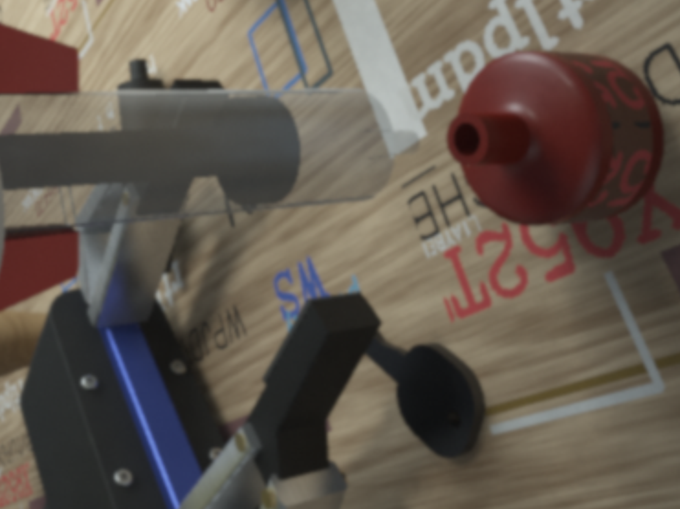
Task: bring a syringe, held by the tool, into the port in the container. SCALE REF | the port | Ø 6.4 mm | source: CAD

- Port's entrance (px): (466, 139)
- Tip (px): (411, 141)
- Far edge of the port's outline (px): (453, 139)
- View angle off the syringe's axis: 46.5 degrees
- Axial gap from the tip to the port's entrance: 6.2 mm
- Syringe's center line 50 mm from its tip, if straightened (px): (185, 148)
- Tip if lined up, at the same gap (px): (442, 140)

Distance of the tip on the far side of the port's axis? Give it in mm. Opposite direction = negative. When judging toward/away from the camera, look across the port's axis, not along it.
7.8

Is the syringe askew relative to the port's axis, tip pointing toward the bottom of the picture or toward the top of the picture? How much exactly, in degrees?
Up, 1.0 degrees

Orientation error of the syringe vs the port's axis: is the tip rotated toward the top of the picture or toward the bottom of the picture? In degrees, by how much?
Up, 1.0 degrees
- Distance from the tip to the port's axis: 7.8 mm
